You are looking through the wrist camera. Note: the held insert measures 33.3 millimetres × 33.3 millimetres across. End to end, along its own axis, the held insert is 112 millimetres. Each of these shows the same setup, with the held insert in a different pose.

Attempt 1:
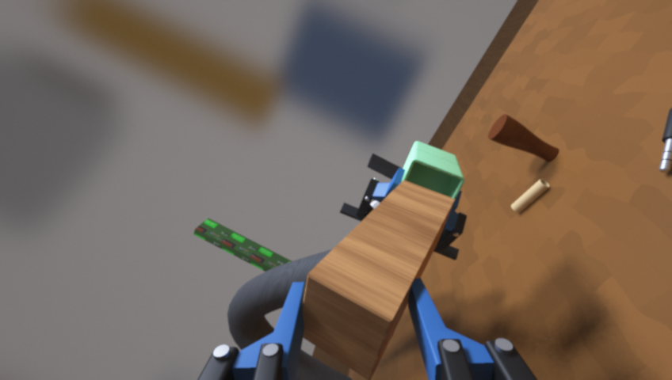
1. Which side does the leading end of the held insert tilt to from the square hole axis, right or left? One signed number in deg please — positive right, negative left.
15
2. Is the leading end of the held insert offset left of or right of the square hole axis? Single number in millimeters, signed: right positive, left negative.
-4
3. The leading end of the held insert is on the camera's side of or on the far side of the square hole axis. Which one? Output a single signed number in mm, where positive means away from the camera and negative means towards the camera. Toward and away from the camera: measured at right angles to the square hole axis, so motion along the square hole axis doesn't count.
2
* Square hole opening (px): (427, 192)
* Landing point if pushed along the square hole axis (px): (421, 194)

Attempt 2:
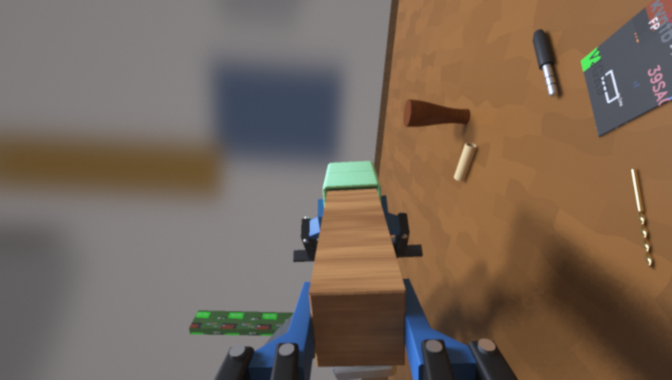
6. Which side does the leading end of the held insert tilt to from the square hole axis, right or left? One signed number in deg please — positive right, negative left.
0
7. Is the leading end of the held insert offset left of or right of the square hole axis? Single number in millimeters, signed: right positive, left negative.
0
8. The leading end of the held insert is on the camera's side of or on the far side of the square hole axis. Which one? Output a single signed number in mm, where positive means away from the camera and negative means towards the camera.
0
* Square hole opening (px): (352, 211)
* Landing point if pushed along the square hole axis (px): (352, 211)

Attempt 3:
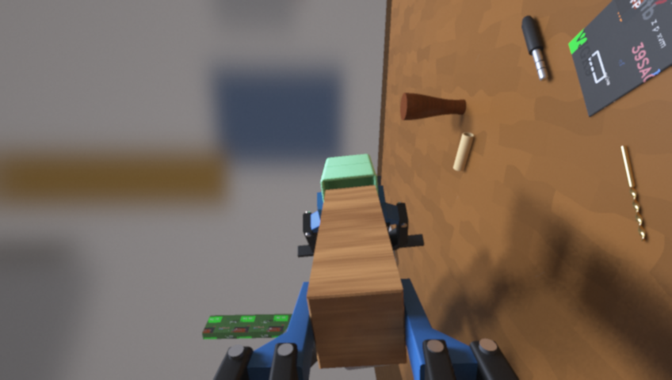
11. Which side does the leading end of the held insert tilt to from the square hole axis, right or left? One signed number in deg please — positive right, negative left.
0
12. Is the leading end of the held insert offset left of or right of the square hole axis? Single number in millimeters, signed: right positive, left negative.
1
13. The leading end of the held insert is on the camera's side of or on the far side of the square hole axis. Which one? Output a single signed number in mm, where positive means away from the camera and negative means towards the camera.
2
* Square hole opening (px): (351, 202)
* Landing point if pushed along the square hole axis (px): (352, 205)

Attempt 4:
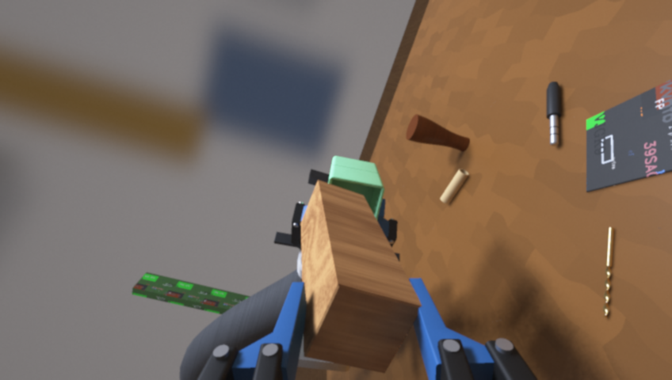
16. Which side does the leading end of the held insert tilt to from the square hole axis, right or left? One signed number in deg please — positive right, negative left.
-8
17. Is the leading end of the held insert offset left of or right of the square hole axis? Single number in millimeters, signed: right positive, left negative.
-14
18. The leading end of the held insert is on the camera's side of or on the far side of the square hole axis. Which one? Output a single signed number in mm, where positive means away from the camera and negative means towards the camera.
-1
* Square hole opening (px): (351, 207)
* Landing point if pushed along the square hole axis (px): (332, 204)

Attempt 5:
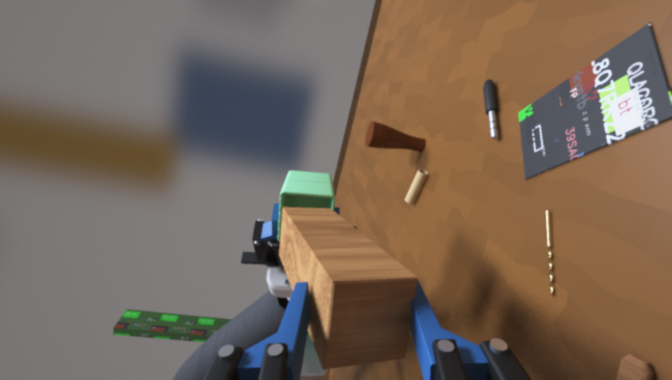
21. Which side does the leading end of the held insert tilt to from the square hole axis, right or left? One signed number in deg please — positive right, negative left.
-14
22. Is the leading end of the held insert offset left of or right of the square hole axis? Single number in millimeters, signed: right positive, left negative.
0
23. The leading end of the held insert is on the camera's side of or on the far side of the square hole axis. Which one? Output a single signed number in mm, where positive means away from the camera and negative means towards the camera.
3
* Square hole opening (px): (306, 219)
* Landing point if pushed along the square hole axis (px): (305, 223)

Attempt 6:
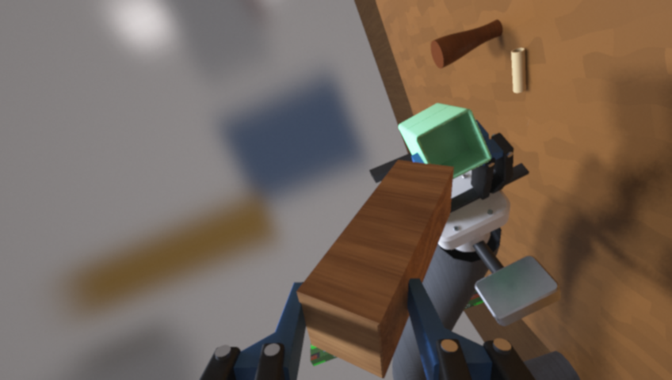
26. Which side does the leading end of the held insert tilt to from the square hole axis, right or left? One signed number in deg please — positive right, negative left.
28
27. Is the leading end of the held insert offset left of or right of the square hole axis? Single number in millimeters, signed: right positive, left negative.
-23
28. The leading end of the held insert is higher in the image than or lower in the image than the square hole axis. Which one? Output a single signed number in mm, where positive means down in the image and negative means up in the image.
20
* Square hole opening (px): (453, 148)
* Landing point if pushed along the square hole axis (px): (416, 176)

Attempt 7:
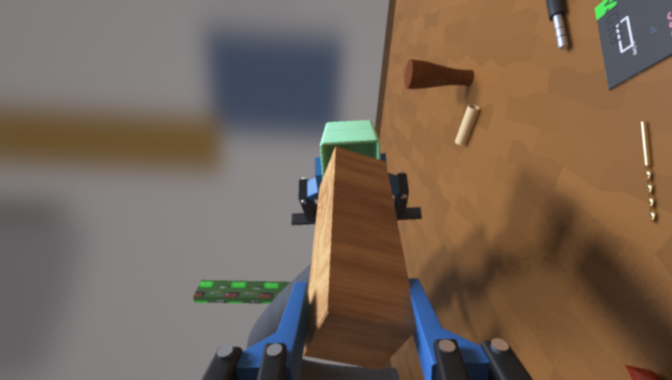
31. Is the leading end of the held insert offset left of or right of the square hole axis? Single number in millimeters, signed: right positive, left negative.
0
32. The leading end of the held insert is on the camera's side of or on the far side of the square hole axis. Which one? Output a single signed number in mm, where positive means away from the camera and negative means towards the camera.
0
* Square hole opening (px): (351, 169)
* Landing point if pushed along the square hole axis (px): (351, 169)
